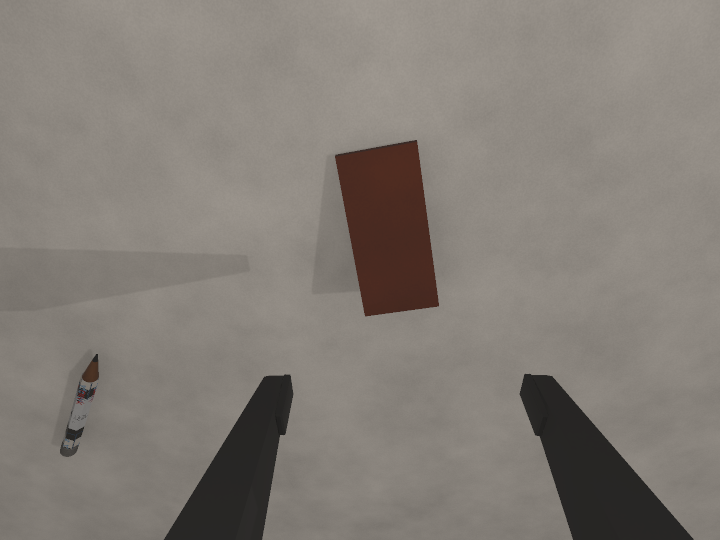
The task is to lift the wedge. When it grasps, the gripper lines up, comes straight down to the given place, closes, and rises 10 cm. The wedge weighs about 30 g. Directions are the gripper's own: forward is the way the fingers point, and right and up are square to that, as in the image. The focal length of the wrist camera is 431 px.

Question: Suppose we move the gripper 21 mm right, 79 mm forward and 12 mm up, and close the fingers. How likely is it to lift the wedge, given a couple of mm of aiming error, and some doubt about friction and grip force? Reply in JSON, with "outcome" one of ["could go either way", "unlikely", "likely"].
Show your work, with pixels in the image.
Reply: Open fingertips: (361, 236) and (521, 234)
Their height above the table: 9 mm
Way in: a finger hits the wedge at (360, 249).
Answer: {"outcome": "unlikely"}

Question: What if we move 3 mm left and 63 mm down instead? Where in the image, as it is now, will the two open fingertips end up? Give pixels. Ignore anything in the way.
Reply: (302, 494) and (487, 496)

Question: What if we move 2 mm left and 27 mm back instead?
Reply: (267, 460) and (543, 461)

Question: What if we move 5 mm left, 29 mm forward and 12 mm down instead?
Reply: (295, 350) and (482, 349)
